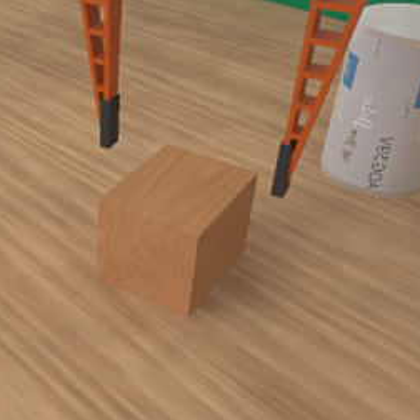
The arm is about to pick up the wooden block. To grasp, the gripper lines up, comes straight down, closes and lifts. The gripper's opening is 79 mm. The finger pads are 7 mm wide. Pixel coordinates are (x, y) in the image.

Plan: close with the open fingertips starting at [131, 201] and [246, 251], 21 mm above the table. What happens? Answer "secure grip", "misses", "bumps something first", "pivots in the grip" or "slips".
secure grip
